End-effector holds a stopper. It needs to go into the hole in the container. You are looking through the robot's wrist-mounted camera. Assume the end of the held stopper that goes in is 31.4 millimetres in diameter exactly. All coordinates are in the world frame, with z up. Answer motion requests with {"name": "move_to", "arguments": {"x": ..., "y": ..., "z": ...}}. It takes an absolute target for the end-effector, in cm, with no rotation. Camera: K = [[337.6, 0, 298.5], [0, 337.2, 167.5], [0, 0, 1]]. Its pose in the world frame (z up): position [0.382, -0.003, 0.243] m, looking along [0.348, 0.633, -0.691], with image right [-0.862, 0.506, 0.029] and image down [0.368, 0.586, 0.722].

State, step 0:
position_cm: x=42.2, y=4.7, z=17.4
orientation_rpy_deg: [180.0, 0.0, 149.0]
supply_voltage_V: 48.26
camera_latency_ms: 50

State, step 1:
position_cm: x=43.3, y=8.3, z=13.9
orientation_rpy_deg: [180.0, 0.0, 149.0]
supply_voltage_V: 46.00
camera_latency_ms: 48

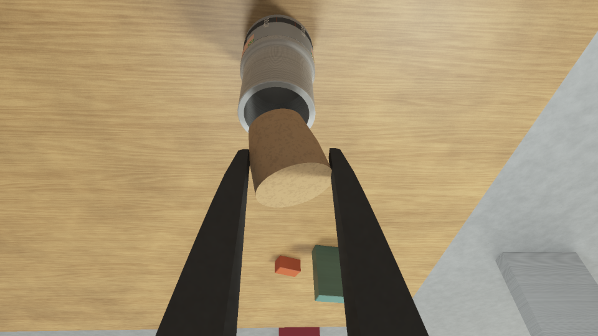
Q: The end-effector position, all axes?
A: x=43.3, y=8.3, z=13.9
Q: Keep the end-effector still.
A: {"name": "move_to", "arguments": {"x": 43.3, "y": 8.3, "z": 13.9}}
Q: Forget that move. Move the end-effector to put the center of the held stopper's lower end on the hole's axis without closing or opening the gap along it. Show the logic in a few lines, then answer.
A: Now at x=43.3, y=8.3, z=13.9
Move by x=0.1, y=0.2, z=0.0
x: 43.3 + 0.1 = 43.4
y: 8.3 + 0.2 = 8.5
z: 13.9 + 0.0 = 13.9
Answer: {"name": "move_to", "arguments": {"x": 43.4, "y": 8.5, "z": 13.9}}
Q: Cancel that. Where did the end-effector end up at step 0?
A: x=42.2, y=4.7, z=17.4
